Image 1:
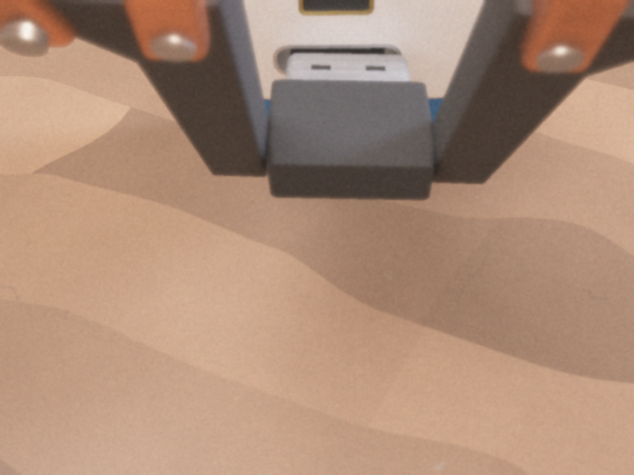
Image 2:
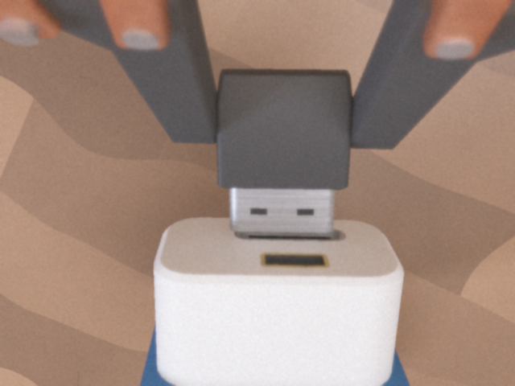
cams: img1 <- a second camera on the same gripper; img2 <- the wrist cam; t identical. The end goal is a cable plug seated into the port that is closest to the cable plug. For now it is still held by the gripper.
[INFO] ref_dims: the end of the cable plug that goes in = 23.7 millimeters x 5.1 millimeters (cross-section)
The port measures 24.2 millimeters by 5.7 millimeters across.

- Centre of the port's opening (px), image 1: (337, 60)
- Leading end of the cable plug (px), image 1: (347, 64)
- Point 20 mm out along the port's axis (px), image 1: (335, 123)
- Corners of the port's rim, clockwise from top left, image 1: (276, 48), (398, 47), (397, 71), (278, 72)
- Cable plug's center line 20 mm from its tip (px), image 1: (349, 125)
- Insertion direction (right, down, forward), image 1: [0.04, -0.73, 0.68]
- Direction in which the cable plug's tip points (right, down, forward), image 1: [0.01, -0.71, 0.71]
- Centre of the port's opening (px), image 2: (289, 234)
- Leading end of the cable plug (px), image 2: (281, 228)
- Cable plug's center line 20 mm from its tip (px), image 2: (283, 145)
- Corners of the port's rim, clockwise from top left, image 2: (237, 228), (340, 230), (343, 240), (237, 238)
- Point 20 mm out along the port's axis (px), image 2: (294, 150)
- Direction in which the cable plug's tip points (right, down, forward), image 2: [0.00, 0.92, 0.38]
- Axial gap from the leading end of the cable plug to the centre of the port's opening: 1.4 mm
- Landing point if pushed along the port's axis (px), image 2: (281, 233)
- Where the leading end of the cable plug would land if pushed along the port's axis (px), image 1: (347, 60)
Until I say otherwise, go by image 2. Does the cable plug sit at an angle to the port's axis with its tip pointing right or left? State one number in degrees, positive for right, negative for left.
1
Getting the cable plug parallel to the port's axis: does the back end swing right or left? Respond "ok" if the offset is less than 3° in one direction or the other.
ok
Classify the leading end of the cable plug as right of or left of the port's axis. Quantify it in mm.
Left, 2.0 mm
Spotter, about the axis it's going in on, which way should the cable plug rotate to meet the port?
Counterclockwise
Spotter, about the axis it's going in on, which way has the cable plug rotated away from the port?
Clockwise
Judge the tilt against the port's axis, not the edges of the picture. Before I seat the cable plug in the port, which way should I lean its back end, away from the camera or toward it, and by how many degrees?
Away from the camera, by 2 degrees.
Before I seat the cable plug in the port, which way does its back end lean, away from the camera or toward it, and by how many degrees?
Toward the camera, by 2 degrees.
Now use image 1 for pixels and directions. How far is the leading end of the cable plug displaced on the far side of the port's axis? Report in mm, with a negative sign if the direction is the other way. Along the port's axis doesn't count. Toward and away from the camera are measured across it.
0.1
